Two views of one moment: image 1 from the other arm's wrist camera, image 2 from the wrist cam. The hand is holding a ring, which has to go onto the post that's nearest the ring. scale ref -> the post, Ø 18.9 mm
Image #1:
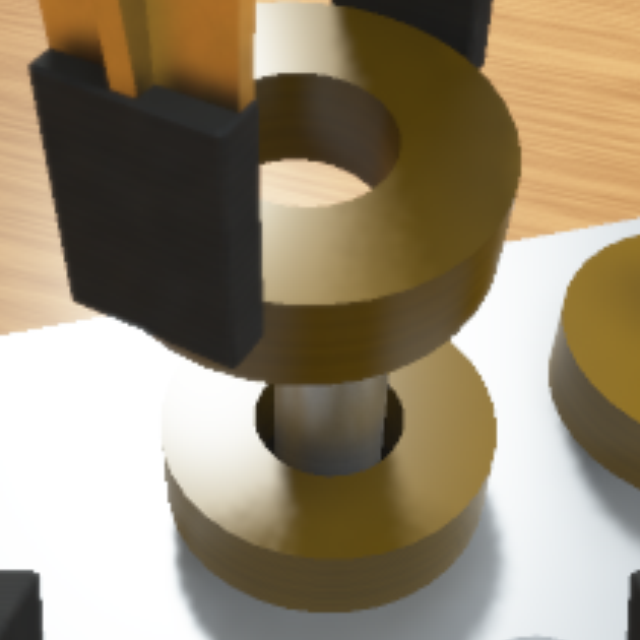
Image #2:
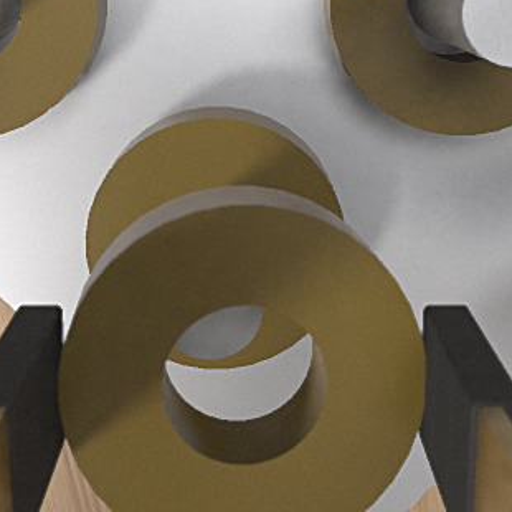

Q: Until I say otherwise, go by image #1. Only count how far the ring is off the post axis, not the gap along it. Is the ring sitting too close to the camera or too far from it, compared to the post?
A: Too close

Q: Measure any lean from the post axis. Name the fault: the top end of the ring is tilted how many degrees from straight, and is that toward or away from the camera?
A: 5 degrees toward the camera

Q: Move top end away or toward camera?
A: away

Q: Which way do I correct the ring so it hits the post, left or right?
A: right
